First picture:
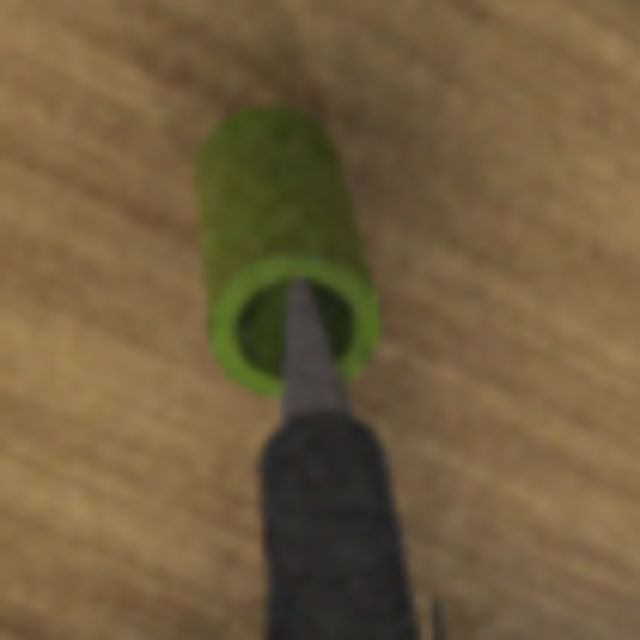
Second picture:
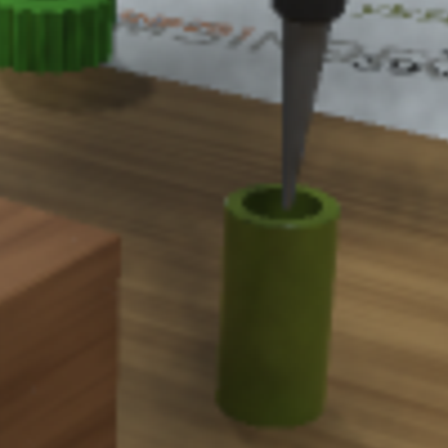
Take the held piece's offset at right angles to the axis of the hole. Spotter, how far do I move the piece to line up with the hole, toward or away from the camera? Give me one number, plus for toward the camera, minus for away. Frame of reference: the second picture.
-7.8 mm
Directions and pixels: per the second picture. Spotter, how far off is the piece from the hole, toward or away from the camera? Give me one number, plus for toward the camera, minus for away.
+7.8 mm
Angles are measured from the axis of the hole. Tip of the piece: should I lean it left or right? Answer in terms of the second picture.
Right.
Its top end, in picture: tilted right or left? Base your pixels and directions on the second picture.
right
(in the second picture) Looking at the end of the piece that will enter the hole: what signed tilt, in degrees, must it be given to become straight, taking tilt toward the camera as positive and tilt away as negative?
3°
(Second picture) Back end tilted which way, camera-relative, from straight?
Toward the camera.
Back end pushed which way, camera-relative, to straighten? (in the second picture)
Away from the camera.
